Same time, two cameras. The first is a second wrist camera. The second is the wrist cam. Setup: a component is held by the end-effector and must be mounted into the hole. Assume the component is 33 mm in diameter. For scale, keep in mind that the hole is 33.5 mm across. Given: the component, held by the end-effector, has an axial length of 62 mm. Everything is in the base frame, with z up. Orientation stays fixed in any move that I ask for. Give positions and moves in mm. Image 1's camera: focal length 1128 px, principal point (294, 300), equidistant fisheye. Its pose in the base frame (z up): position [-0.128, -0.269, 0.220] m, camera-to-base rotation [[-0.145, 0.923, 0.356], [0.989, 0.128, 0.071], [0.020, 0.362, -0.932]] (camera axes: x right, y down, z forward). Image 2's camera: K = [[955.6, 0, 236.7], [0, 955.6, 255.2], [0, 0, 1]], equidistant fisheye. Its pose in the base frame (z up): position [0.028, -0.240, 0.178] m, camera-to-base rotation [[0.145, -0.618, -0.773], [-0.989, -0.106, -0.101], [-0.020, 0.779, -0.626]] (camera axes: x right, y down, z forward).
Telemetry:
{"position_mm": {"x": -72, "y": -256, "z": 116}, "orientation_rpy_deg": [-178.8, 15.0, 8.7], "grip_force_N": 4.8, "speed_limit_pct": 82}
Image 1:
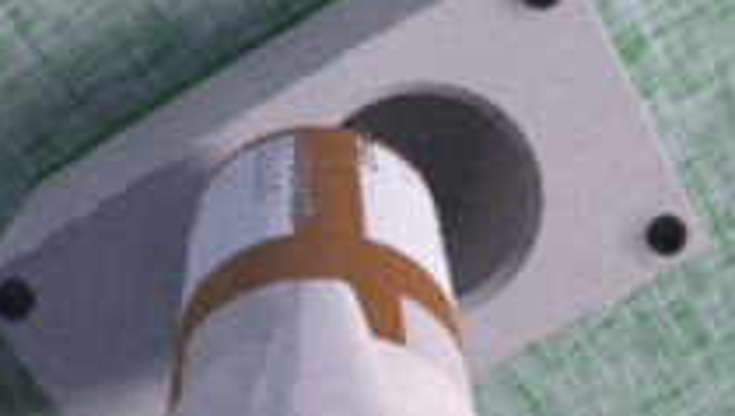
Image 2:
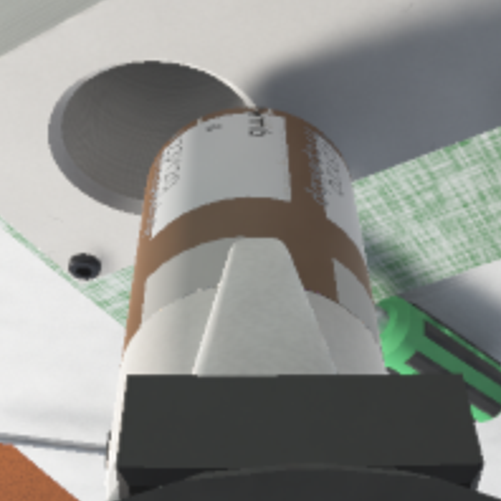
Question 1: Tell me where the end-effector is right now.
{"x": -72, "y": -256, "z": 116}
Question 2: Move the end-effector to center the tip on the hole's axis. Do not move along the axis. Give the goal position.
{"x": -74, "y": -241, "z": 116}
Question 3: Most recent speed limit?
82%
